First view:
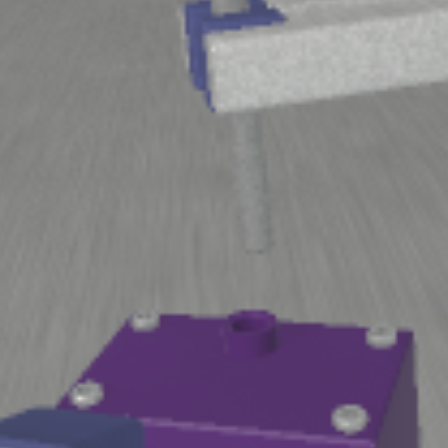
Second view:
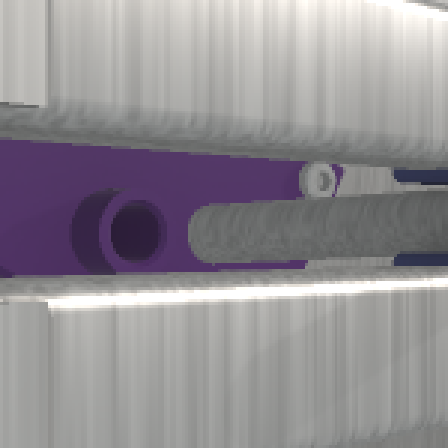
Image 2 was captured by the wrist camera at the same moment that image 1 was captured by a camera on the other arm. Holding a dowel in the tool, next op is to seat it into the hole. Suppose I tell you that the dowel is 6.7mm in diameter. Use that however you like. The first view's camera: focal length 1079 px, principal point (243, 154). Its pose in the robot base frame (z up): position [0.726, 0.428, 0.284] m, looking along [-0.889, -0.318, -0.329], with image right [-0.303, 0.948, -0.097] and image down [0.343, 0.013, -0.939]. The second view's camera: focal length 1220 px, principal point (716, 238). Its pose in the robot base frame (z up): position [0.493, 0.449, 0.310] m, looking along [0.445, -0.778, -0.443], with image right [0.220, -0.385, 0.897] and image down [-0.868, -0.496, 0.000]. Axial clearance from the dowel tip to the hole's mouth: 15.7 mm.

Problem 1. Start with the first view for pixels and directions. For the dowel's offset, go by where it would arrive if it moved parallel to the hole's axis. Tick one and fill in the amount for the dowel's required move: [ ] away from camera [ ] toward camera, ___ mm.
Toward camera, 0.8 mm
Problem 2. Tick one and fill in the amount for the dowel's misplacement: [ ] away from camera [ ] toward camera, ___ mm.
Away from camera, 0.8 mm
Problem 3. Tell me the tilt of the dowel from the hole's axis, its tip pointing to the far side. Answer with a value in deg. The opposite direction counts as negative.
+2
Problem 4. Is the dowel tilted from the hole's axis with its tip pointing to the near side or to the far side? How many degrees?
Far side, 2°
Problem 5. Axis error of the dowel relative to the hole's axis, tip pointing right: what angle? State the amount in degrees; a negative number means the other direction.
+1
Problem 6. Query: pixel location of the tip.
(258, 247)
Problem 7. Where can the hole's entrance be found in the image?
(249, 322)
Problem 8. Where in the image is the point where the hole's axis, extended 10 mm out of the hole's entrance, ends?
(244, 277)
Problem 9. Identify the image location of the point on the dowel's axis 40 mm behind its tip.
(235, 53)
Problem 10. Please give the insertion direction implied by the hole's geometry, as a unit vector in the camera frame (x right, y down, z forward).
[0.10, 0.94, 0.33]
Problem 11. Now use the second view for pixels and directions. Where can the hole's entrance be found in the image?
(139, 233)
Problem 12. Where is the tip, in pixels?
(208, 234)
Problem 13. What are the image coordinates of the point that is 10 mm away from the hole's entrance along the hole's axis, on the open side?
(196, 233)
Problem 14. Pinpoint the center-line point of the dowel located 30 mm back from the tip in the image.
(417, 223)
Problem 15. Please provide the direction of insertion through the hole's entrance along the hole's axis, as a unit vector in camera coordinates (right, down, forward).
[-0.90, 0.00, 0.44]
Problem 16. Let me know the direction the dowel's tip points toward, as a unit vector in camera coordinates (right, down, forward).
[-0.90, 0.04, 0.43]
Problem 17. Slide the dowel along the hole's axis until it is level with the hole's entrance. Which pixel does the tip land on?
(114, 234)
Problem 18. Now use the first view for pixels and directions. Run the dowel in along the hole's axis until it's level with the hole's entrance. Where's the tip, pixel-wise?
(265, 318)
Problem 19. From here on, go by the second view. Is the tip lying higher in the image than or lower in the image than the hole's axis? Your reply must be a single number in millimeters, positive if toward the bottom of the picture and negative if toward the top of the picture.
+0.2
